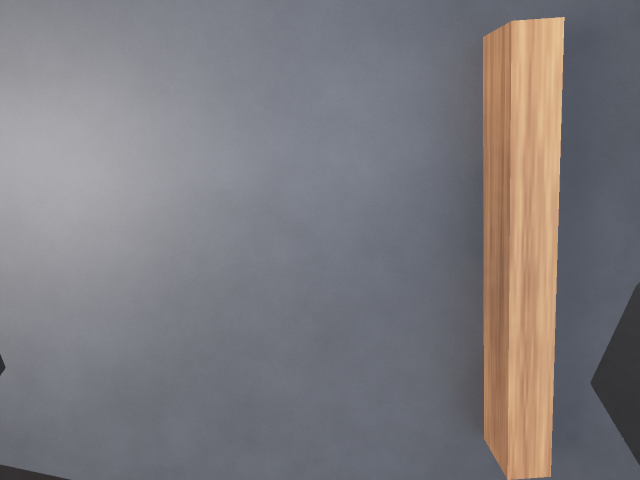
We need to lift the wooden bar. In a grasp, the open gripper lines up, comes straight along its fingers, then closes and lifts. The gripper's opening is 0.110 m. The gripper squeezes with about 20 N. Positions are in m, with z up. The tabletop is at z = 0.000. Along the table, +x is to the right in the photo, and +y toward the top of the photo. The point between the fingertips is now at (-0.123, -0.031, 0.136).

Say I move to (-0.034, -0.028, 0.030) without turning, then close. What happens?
It's held firmly, and lifts cleanly.
